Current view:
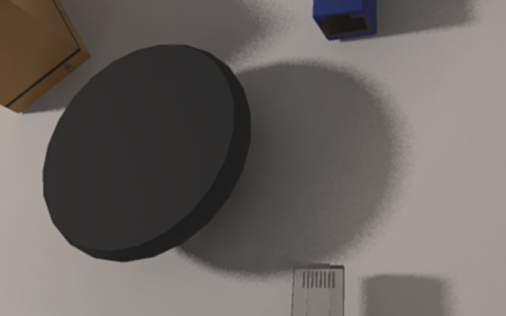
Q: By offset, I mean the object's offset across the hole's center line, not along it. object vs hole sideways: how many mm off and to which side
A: 5.3 mm, left
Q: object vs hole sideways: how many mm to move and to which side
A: 5.3 mm, right
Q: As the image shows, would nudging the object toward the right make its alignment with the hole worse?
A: No
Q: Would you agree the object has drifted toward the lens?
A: No
